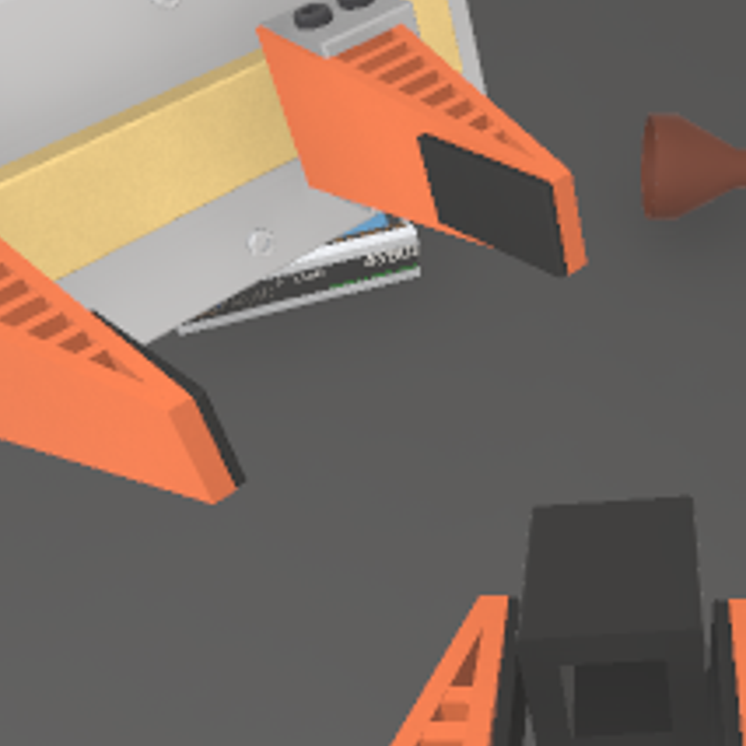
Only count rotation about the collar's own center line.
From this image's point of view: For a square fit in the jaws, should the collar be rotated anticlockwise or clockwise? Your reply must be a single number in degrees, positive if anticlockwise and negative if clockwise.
-5.7
